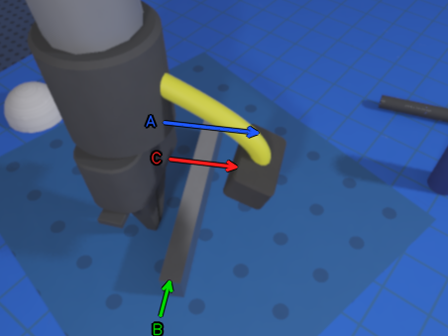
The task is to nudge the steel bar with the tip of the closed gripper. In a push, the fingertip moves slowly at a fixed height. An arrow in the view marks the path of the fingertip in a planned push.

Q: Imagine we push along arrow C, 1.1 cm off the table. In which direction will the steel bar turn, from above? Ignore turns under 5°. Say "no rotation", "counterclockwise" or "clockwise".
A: clockwise
